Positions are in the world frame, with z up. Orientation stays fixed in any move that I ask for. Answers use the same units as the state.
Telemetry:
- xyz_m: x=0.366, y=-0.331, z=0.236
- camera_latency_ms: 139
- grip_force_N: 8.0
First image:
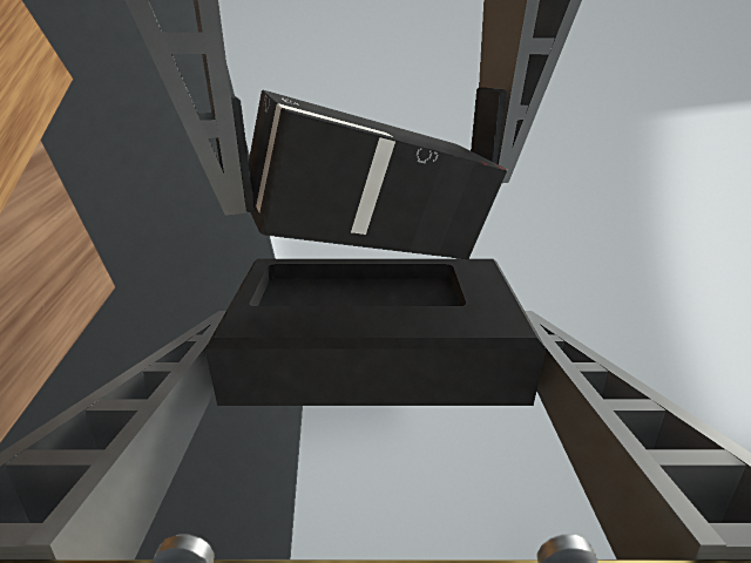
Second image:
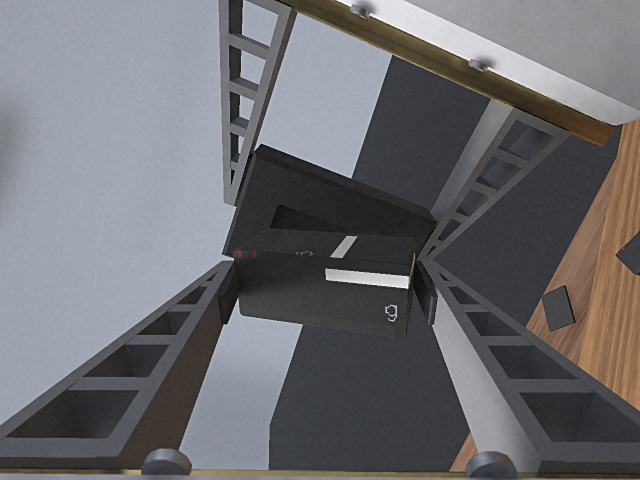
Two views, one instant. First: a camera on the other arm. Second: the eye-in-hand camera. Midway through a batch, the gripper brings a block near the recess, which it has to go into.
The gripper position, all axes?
x=0.366, y=-0.331, z=0.236

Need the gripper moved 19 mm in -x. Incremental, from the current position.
x=-0.019, y=0.000, z=0.000
